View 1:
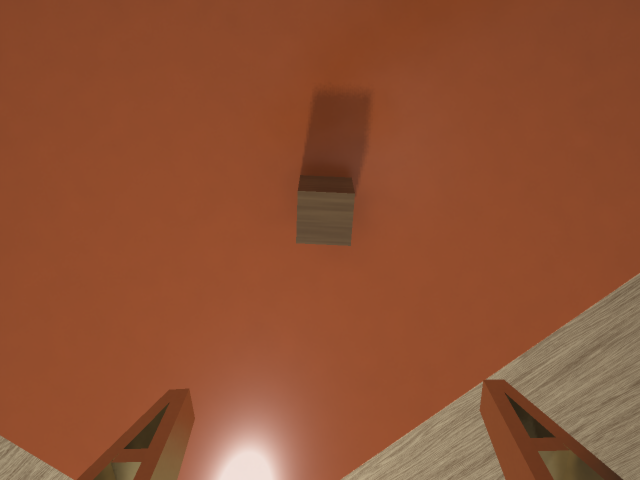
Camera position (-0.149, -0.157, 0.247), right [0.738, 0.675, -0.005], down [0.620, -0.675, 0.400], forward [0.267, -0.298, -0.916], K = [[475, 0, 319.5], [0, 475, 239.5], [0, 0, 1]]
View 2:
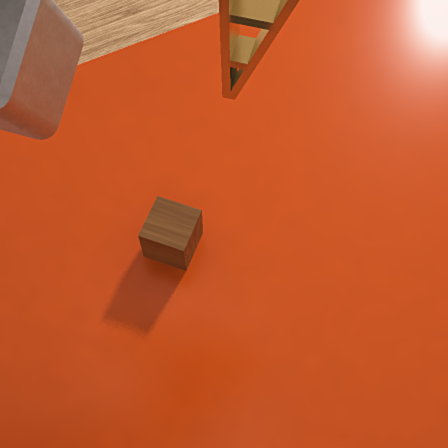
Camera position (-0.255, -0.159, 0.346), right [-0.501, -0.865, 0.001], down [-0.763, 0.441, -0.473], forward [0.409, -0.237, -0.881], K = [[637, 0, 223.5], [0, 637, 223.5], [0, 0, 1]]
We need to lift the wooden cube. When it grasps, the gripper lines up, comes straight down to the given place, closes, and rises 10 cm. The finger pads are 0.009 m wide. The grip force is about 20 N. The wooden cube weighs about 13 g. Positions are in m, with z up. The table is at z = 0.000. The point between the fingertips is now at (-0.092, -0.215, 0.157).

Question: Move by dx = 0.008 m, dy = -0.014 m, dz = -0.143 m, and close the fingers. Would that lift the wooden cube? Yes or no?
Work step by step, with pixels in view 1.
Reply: Open fingertips: (255, 234) and (387, 229)
Their height above the table: 0.013 m
Way in: clear.
The fingers overlap it by 0.014 m from their tips.
Width at the pads: 0.027 m
Once gripped, the pads press on it head-on.
Weight: about 13 g
Center of mass: (324, 209), 0.013 m horizontally from the middle of where it's gripped
The pads can hold that.
Answer: Yes
